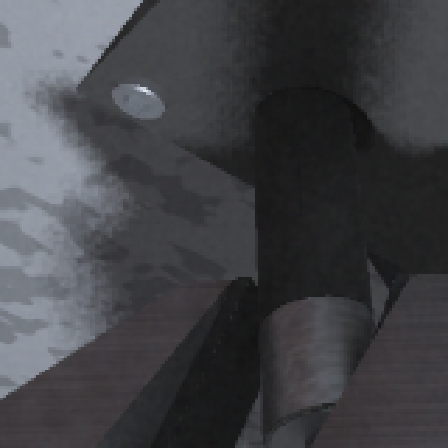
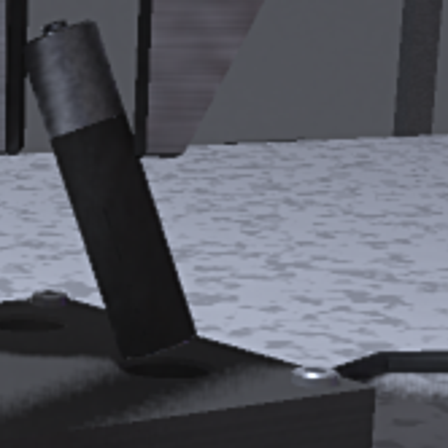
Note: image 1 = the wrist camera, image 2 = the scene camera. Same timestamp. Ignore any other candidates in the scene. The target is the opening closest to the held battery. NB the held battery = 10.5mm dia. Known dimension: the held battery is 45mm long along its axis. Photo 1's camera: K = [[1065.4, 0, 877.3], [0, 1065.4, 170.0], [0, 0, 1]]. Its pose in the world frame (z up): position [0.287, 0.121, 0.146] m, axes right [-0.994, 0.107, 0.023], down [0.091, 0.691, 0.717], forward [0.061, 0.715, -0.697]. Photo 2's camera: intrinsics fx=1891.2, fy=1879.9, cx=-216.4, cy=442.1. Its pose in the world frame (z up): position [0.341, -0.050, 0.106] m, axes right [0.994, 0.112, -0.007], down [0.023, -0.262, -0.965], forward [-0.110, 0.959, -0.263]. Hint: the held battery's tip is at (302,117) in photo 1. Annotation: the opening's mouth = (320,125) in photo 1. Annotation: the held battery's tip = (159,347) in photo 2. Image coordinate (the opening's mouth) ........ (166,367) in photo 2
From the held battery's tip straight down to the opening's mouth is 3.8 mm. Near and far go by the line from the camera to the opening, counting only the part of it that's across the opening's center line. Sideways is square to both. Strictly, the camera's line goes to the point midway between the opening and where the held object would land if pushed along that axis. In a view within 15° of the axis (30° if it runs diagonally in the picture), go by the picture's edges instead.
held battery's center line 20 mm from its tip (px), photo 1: (312,245)
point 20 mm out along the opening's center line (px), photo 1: (259,247)
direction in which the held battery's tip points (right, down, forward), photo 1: [-0.37, -0.72, 0.59]
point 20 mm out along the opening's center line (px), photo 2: (173,222)
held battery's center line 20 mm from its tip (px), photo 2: (113,205)
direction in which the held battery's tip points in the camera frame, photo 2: [0.33, 0.94, 0.09]
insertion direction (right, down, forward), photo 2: [0.01, 0.96, 0.26]
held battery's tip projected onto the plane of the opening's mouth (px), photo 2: (158,375)
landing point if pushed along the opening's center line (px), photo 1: (313,96)

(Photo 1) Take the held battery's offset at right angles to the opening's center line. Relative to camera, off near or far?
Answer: Near

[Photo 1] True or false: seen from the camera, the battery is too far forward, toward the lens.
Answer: True

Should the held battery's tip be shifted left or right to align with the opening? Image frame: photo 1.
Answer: right

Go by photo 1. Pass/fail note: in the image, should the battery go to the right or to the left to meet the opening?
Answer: To the right

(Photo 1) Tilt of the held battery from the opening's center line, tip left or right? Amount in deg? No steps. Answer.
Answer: 19 deg left

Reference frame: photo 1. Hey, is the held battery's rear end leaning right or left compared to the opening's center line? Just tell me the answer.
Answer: right

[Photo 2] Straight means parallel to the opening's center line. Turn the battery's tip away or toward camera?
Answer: away

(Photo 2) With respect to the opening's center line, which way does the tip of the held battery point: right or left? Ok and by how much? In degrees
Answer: 20 deg right

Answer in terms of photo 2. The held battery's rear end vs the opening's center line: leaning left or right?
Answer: left
